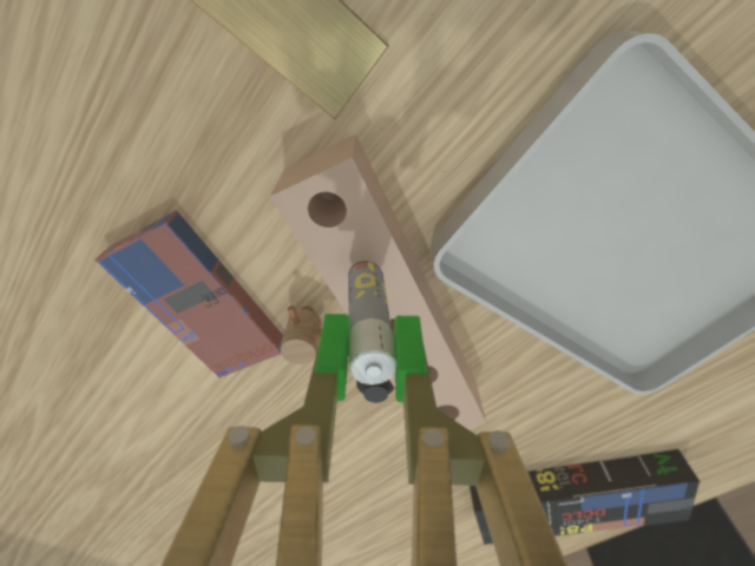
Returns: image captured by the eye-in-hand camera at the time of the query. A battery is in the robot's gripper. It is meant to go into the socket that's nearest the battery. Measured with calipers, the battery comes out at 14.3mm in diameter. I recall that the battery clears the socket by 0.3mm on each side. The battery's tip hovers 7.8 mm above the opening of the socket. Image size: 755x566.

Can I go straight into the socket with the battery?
Not yet. Swing the battery's rear end 4 deg left, pivoting on its tip. Move the battery 5 mm away from the camera. Then guide it straight in.
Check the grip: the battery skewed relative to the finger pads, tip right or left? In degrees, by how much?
4 deg left
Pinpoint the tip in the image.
(365, 277)
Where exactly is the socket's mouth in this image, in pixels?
(365, 276)
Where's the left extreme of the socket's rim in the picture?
(348, 275)
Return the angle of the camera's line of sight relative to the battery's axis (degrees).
33
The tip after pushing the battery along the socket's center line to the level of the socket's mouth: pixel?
(366, 266)
